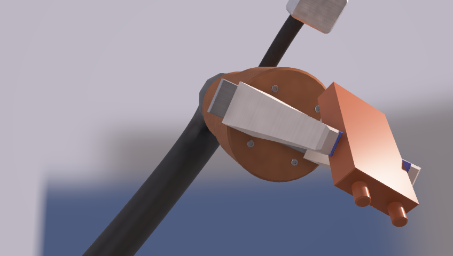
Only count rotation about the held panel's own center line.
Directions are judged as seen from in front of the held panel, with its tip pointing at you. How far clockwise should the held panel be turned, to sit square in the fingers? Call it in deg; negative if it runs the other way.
-6

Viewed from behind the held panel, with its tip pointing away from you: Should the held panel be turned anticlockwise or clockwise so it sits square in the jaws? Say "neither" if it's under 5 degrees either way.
Clockwise

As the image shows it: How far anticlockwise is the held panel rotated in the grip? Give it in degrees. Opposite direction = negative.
-6
